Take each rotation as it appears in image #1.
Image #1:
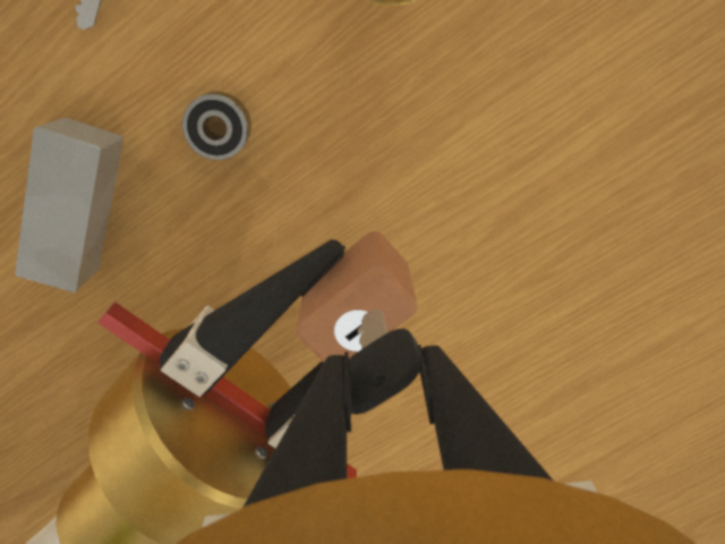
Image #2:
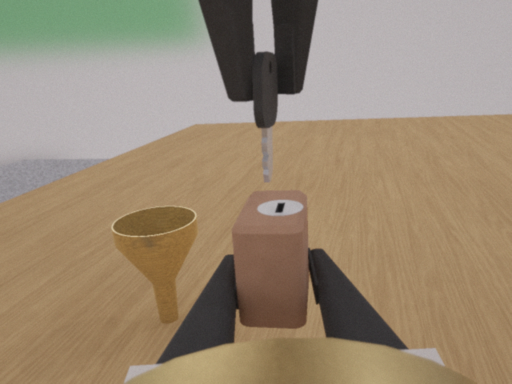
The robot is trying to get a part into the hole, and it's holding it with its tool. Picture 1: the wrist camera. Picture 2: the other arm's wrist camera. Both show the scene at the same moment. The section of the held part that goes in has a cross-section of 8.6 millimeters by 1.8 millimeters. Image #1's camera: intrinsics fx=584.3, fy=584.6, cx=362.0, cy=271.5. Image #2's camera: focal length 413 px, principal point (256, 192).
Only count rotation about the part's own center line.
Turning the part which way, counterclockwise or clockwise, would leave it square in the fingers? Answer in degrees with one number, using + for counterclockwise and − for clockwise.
-29.0

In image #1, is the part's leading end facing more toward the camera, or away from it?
away
